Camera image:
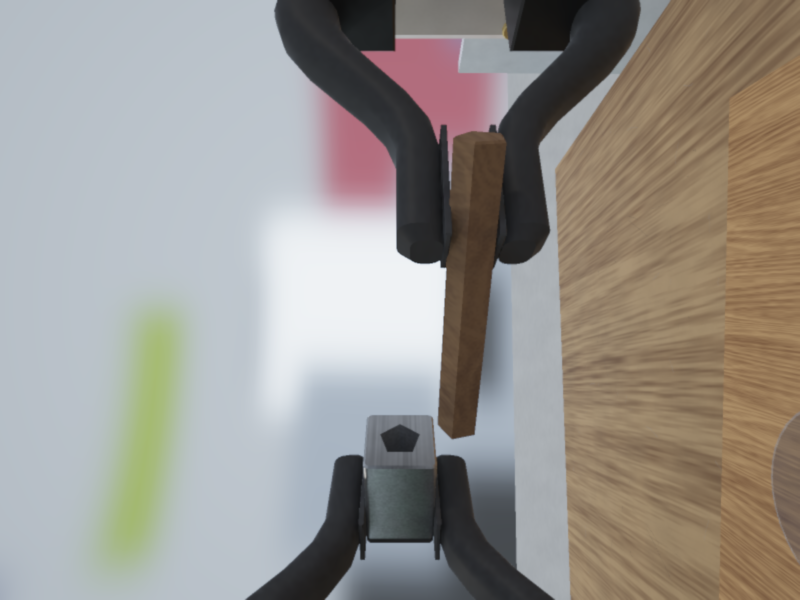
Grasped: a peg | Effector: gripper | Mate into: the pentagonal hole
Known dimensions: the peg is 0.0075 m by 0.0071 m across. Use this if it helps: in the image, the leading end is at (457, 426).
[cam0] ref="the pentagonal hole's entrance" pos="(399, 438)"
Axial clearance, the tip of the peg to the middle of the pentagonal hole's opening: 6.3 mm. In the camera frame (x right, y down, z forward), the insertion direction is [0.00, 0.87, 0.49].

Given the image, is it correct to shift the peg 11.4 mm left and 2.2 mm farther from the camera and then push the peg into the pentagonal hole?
Not yet. Turn the peg 15° clockwise, as seen from its rear end. Then make that move, and guide it straight in.
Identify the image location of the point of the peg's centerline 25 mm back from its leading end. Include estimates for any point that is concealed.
(466, 318)
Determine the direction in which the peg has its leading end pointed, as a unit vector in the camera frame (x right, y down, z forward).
[0.00, 0.86, 0.51]
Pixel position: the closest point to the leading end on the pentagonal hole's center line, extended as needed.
(399, 416)
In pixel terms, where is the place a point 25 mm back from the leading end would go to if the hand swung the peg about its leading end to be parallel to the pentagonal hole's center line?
(465, 317)
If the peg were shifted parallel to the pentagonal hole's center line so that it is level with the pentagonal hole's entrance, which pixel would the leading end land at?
(455, 450)
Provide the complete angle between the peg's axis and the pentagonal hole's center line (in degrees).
1
